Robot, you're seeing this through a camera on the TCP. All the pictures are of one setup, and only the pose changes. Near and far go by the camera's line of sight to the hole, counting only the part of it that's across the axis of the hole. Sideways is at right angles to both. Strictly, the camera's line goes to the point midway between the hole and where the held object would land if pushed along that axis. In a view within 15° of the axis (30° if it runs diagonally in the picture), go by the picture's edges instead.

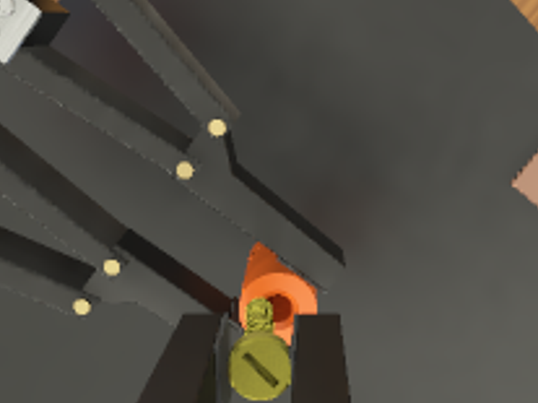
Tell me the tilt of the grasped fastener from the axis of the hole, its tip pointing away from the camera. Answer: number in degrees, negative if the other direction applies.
6.1
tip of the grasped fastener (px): (259, 310)
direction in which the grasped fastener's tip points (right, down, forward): [-0.14, -0.18, 0.97]
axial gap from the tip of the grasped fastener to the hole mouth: 0.6 mm

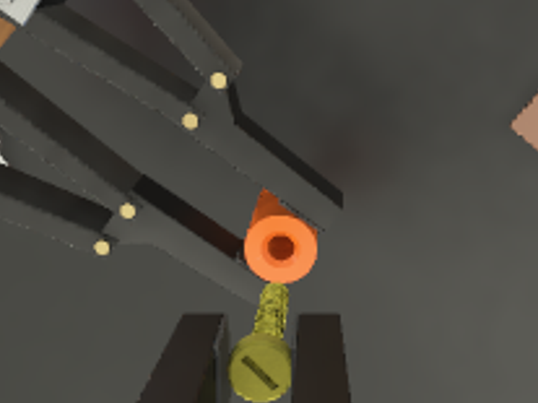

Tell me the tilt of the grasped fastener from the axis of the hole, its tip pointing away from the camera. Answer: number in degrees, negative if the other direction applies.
4.3
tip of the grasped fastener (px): (275, 294)
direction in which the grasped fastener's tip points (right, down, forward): [-0.04, -0.28, 0.96]
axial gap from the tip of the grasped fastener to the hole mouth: 24.6 mm

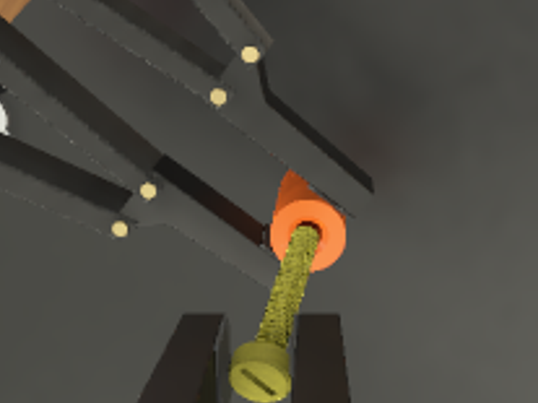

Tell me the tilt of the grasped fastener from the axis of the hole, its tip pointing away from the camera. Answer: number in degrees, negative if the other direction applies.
-19.4
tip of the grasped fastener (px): (305, 236)
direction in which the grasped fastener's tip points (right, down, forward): [0.14, -0.62, 0.77]
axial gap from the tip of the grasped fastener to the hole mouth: 15.9 mm

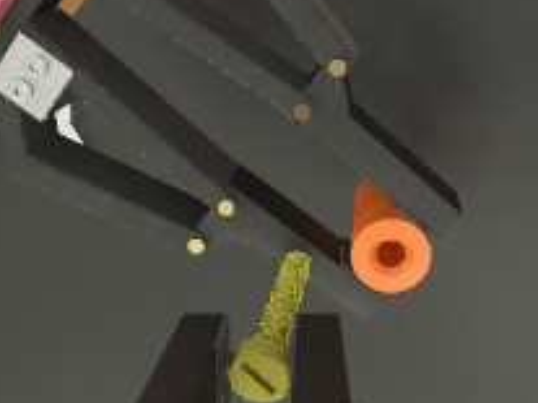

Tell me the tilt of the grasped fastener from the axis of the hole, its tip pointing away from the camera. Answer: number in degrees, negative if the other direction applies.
-5.0
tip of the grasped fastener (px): (297, 262)
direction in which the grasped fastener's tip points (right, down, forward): [0.09, -0.47, 0.88]
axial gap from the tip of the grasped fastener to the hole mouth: 0.9 mm

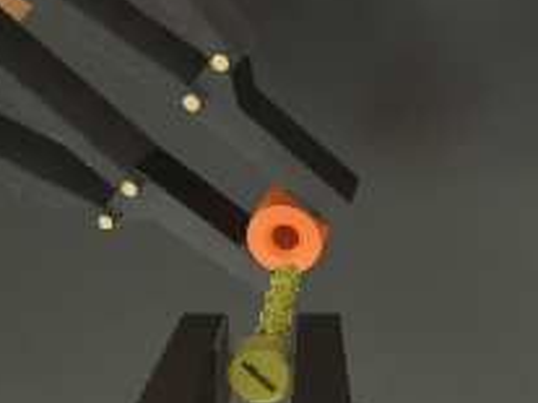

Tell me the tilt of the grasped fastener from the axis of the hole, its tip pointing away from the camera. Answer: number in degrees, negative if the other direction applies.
5.8
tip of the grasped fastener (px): (287, 273)
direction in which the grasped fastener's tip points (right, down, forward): [0.03, -0.41, 0.91]
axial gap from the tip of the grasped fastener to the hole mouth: 13.7 mm

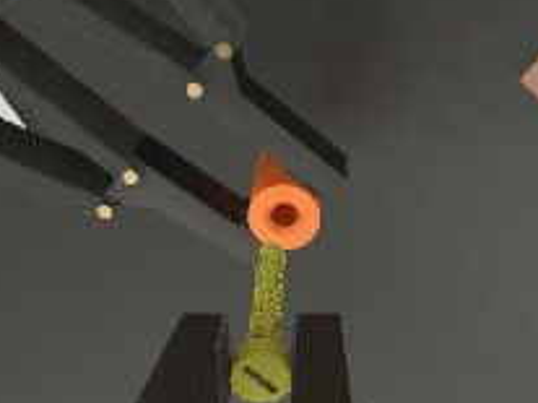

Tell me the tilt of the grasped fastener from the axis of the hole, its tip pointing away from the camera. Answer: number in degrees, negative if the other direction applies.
-1.6
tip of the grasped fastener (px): (272, 254)
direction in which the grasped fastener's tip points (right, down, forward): [-0.05, -0.52, 0.85]
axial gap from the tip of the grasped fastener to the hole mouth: 28.1 mm

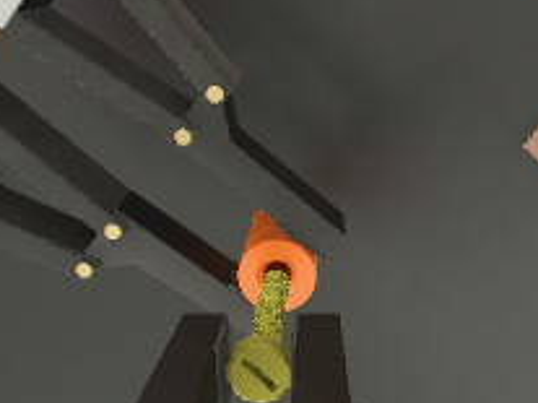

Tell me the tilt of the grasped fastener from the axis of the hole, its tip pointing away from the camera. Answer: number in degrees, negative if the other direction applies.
0.0
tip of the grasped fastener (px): (276, 282)
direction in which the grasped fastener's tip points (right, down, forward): [-0.04, -0.35, 0.94]
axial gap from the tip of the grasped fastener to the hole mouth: 4.3 mm

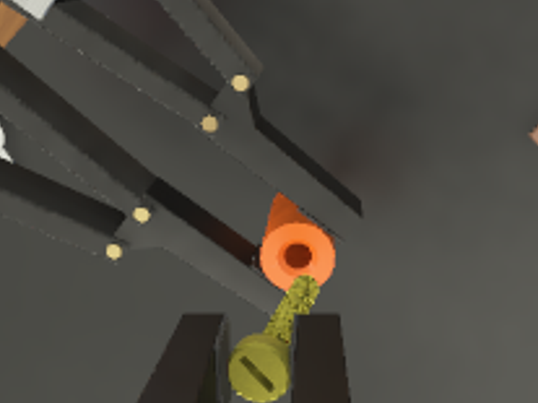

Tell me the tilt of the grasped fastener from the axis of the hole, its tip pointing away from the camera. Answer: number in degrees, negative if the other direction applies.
0.3
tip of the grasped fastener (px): (306, 286)
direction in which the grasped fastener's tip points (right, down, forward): [0.13, -0.32, 0.94]
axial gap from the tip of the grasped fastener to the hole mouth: 17.3 mm
